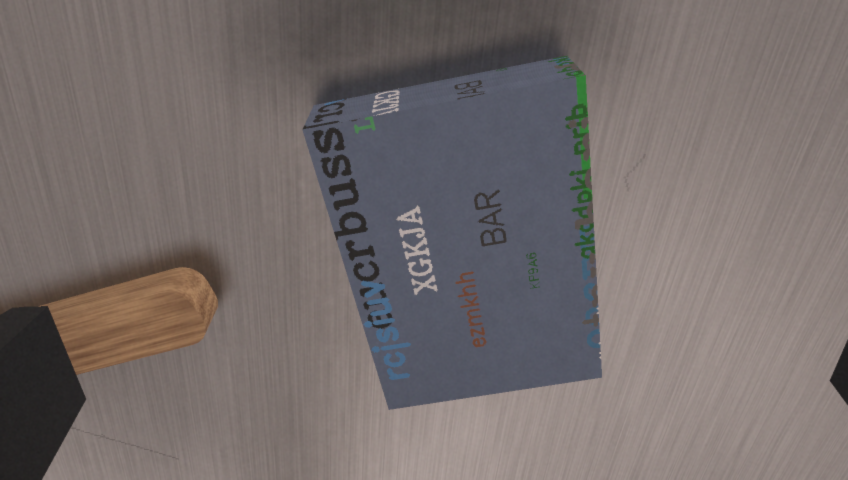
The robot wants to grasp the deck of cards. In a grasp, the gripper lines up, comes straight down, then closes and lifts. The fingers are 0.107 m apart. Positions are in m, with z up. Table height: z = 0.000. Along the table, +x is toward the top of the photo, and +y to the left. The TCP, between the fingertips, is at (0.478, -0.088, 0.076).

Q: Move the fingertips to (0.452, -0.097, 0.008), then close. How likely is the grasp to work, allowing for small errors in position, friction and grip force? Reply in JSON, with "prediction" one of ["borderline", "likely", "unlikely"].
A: {"prediction": "likely"}
